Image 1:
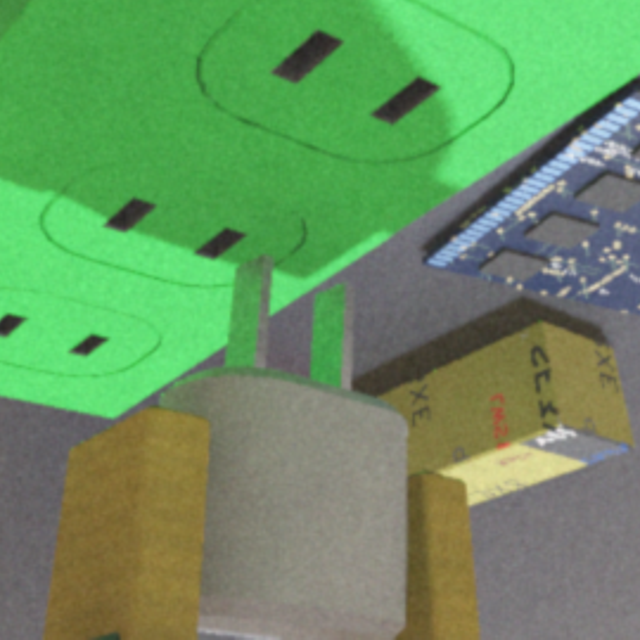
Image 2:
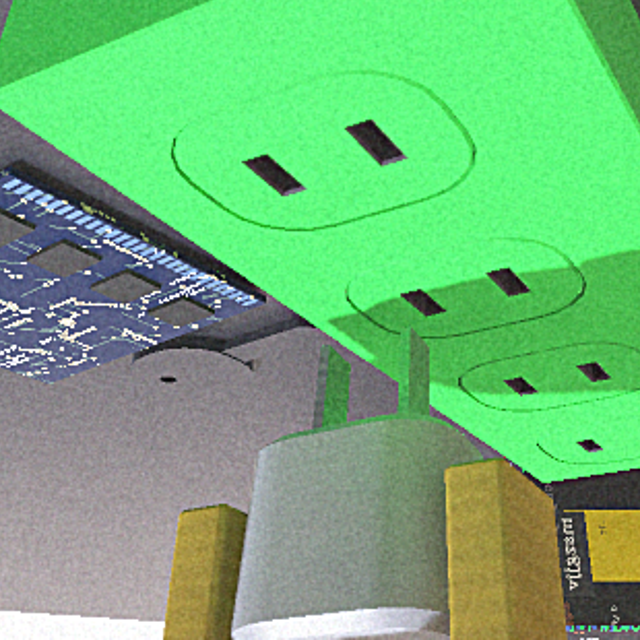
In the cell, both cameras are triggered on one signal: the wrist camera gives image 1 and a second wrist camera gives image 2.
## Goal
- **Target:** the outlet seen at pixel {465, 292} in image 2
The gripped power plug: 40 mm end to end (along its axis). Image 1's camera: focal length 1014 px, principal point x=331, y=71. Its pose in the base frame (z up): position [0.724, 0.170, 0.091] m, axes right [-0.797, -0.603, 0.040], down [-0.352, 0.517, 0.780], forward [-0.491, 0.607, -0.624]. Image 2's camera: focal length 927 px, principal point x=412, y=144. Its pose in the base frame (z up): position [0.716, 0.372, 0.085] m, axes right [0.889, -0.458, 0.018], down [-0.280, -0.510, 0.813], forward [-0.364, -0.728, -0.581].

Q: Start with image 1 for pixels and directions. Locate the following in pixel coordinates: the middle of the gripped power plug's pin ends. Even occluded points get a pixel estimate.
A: x=295, y=274
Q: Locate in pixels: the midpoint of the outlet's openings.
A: x=175, y=230
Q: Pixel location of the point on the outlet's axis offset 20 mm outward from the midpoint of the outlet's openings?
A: x=165, y=389
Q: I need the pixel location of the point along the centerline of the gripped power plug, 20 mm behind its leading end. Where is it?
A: x=284, y=437
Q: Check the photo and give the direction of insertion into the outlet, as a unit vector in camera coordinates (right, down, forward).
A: [-0.04, -0.78, 0.62]
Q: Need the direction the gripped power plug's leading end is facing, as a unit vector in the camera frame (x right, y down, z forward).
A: [0.05, -0.83, 0.55]
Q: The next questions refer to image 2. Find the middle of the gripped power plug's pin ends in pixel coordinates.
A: x=375, y=344
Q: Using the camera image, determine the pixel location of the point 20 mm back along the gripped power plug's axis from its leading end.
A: x=367, y=483
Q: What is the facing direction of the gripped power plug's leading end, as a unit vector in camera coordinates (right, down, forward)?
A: [0.02, -0.74, 0.67]
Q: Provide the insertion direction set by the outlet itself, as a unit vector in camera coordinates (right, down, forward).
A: [-0.02, -0.81, 0.58]
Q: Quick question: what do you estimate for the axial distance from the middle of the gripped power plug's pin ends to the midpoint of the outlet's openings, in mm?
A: 3
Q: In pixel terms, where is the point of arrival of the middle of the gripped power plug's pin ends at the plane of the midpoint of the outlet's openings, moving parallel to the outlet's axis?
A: x=375, y=325
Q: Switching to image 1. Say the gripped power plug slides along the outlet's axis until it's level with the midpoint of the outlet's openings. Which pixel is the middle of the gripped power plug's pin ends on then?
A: x=295, y=253
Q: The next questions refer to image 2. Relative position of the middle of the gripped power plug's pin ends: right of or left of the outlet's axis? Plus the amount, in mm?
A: 13 mm left
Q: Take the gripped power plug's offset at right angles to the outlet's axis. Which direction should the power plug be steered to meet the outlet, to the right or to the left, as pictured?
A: It should be steered to the right.
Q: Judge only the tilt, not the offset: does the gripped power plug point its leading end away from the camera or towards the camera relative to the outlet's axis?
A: away
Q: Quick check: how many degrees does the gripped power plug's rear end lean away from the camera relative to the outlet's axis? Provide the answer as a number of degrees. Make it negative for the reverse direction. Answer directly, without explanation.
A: -7
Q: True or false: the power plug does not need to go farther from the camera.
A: True
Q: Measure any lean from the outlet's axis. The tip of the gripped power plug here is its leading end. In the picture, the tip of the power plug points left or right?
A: right
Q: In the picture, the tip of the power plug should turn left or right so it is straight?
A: left
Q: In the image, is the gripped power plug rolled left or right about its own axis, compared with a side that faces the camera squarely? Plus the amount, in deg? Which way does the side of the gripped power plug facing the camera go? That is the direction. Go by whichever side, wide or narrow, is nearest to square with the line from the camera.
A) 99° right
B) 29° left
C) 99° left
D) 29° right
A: B
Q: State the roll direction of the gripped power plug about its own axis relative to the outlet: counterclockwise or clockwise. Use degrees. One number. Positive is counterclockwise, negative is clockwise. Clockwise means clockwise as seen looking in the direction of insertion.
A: -2
